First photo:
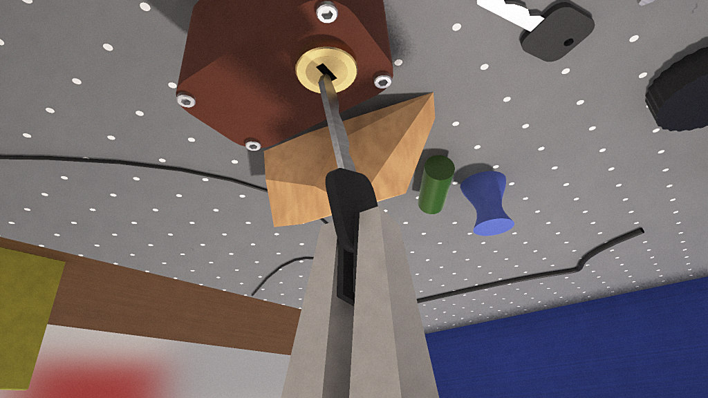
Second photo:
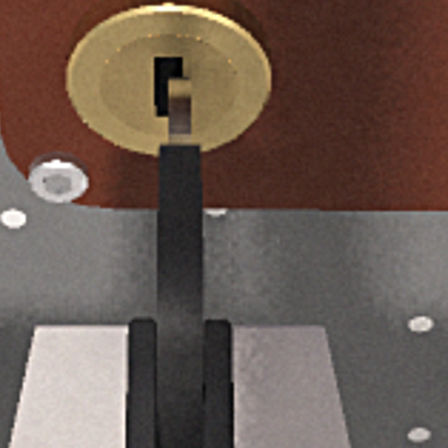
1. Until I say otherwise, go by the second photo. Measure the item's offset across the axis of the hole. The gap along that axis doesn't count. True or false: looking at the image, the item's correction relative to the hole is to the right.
False
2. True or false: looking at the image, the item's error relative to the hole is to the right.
True
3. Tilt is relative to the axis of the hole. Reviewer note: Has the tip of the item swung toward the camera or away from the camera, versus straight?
The tip has swung 19° away from the camera.
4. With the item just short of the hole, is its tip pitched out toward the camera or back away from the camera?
Back away from the camera
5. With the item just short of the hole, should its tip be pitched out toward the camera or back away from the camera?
Out toward the camera
